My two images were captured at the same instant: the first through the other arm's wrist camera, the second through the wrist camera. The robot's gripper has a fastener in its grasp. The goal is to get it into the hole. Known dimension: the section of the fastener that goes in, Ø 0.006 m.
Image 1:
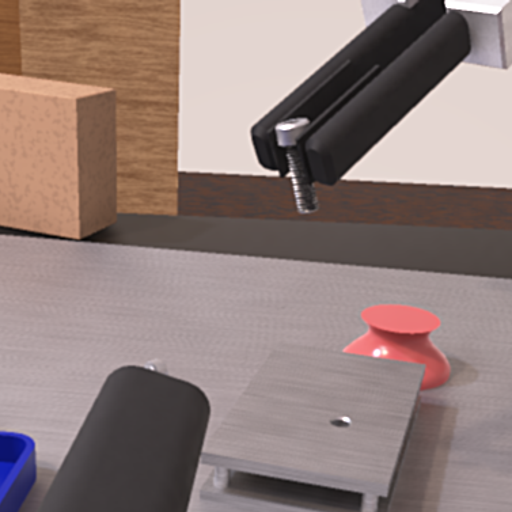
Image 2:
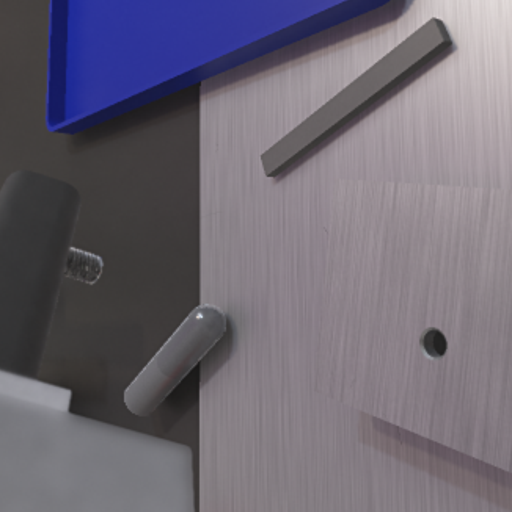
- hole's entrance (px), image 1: (340, 422)
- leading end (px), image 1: (308, 210)
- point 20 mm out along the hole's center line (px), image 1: (346, 366)
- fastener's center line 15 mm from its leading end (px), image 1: (298, 156)
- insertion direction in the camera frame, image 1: [-0.08, 0.90, 0.43]
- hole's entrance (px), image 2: (433, 343)
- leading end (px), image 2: (95, 270)
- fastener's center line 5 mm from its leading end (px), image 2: (74, 263)
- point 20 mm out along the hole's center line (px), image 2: (374, 346)
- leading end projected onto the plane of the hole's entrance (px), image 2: (355, 278)
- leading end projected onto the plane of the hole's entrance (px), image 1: (290, 450)
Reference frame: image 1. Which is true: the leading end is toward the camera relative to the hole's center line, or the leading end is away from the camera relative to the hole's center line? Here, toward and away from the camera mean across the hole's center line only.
toward
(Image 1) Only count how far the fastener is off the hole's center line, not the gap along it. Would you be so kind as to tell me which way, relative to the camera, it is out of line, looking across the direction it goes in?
Toward the camera
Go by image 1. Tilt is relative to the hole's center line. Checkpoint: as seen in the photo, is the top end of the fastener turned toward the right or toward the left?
left
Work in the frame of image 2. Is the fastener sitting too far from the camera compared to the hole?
Yes
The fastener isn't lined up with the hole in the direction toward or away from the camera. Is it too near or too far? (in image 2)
Too far
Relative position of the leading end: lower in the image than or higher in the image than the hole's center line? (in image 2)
higher
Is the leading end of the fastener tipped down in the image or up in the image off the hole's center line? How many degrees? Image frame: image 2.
15° down
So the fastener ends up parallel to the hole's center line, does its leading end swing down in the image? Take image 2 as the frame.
no
